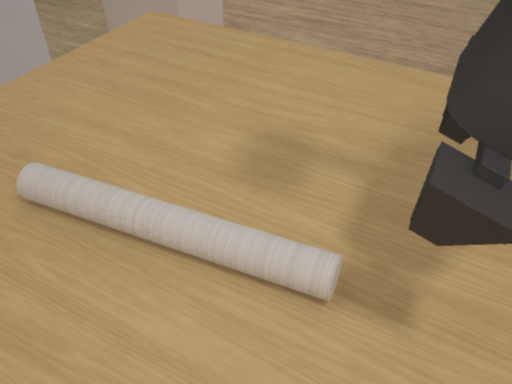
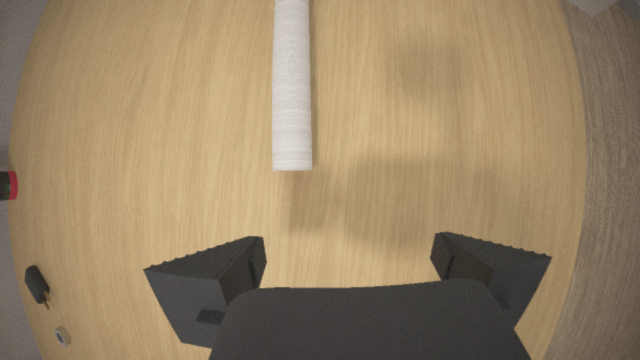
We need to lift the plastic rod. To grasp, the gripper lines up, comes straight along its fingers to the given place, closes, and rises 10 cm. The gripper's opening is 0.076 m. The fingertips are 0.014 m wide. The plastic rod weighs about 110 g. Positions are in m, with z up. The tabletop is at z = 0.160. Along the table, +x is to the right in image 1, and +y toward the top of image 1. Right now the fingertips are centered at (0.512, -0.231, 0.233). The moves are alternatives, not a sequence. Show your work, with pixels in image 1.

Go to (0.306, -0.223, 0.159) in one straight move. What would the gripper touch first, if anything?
Path of the gripper's tip: (438, 178) to (68, 265)
Height above the table: 0.073 m to -0.001 m
After 0.167 m, a finger hits the plastic rod at (187, 212).
Answer: The plastic rod

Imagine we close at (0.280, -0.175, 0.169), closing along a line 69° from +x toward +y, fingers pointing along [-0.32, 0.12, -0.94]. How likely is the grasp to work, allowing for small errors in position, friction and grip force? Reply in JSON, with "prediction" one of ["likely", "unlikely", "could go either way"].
Open fingertips: (7, 238) and (81, 167)
Their height above the table: 0.009 m
Way in: clear.
The fingers overlap it by 0.021 m from their tips.
Width at the pads: 0.025 m
Once gripped, the pads press on it head-on.
Weight: about 110 g
Center of mass: (166, 224)
The pads can hold that.
Answer: {"prediction": "likely"}

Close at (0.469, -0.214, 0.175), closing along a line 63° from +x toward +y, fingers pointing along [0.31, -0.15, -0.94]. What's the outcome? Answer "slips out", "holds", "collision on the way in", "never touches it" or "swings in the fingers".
Open fingertips: (312, 279) and (354, 197)
Their height above the table: 0.015 m
Way in: a finger hits the plastic rod at (295, 262).
Answer: collision on the way in
